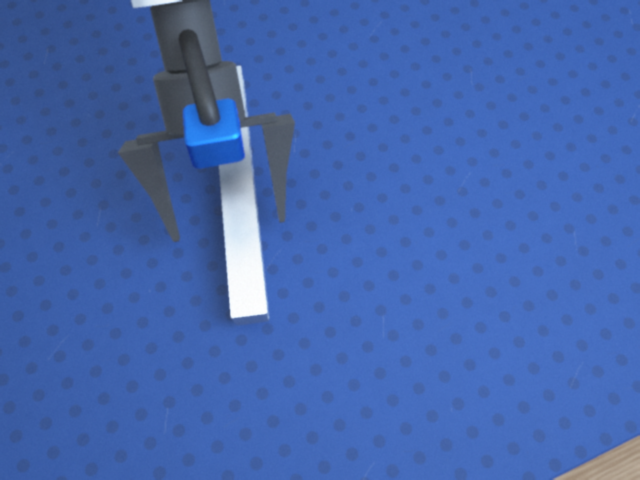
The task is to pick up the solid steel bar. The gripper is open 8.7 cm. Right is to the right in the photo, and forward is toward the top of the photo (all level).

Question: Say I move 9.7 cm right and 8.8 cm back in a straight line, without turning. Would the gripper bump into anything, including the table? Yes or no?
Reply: Yes
